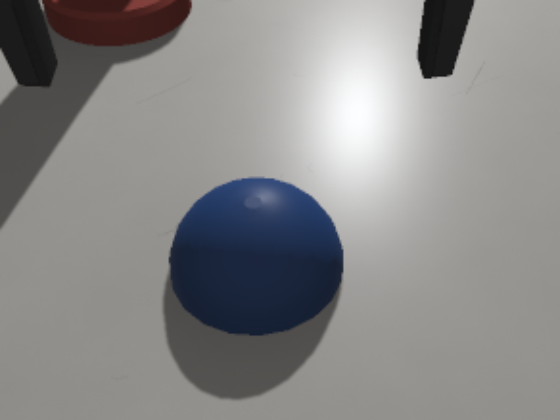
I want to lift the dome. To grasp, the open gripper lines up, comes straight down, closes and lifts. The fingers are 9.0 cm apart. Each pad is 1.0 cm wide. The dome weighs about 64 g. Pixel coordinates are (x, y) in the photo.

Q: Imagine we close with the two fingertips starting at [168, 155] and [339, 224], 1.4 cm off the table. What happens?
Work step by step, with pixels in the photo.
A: Way in: a finger hits the dome at [334, 228].
Answer: A finger hits the dome on the way in.
